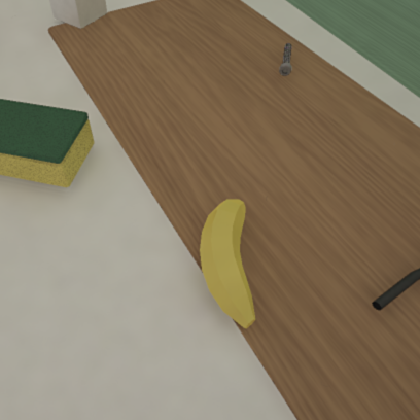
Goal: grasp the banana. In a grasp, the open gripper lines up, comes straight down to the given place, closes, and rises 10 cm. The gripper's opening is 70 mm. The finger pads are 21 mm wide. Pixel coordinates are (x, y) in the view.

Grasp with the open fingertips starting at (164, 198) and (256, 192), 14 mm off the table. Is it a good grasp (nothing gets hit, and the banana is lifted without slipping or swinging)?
No
